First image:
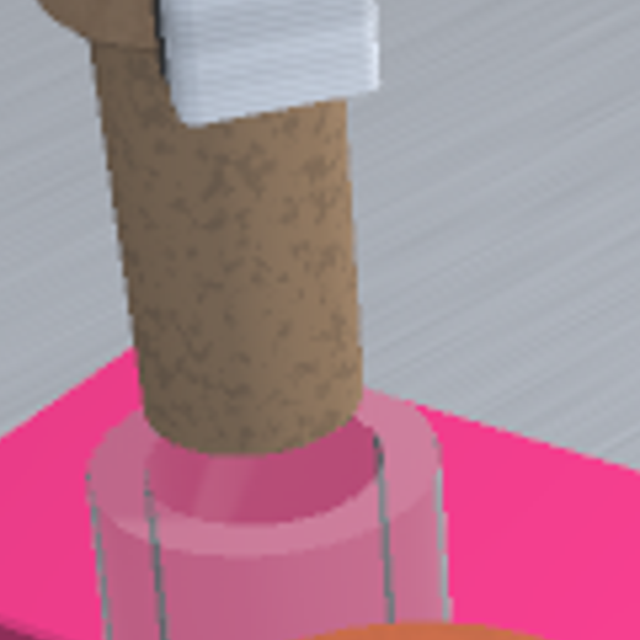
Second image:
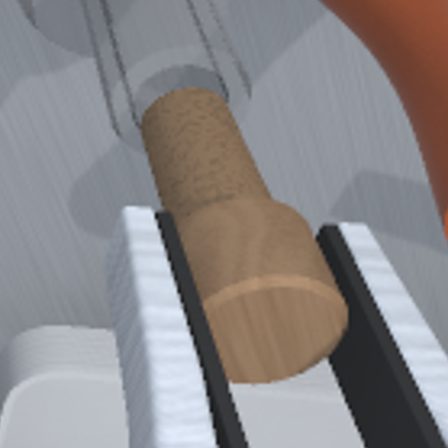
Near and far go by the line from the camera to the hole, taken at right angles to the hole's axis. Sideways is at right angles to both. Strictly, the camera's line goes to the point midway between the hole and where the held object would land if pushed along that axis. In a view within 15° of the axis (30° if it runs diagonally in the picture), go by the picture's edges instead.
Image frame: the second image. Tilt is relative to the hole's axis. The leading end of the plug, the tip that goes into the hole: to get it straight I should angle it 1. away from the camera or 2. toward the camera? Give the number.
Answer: 1
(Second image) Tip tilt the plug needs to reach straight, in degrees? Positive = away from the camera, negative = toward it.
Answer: +2°
